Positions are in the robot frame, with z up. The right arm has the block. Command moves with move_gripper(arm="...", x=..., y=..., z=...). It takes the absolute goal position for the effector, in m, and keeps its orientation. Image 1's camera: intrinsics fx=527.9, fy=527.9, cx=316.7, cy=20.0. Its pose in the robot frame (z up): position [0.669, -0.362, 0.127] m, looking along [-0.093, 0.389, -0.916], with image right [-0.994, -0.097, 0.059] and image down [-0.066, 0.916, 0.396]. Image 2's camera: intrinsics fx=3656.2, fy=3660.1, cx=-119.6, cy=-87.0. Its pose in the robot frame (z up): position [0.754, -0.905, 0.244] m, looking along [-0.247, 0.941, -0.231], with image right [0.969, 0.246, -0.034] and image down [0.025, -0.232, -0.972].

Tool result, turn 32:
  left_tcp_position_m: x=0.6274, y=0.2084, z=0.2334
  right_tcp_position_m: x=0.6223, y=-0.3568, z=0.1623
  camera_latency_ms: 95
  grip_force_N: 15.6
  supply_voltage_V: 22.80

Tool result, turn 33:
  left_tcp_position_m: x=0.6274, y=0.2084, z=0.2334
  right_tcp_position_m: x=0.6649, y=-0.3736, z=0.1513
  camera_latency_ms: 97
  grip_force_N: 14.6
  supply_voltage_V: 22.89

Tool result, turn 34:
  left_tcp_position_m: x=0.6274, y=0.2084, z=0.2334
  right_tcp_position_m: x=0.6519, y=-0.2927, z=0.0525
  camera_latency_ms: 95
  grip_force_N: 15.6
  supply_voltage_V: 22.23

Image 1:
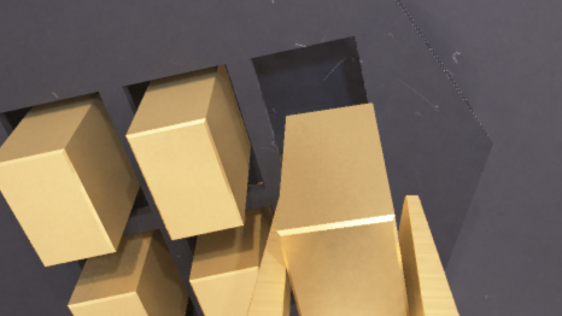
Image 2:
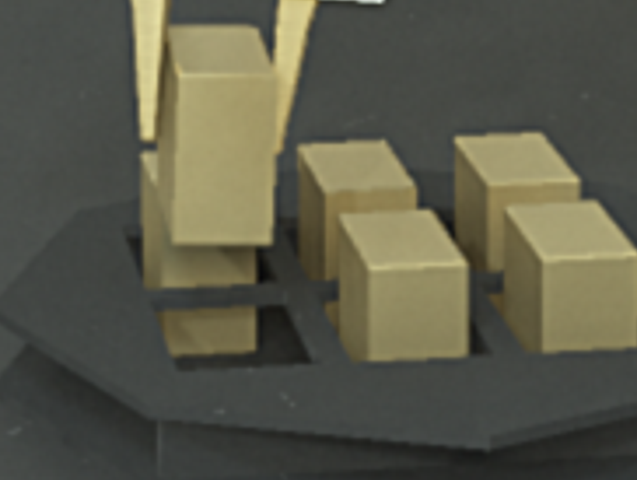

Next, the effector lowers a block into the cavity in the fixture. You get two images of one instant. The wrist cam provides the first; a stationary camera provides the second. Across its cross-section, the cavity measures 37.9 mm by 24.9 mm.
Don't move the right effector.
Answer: move_gripper(arm="right", x=0.6519, y=-0.2927, z=0.0525)
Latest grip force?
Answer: 15.6 N
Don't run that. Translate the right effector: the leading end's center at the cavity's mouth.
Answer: move_gripper(arm="right", x=0.6551, y=-0.2919, z=0.0312)
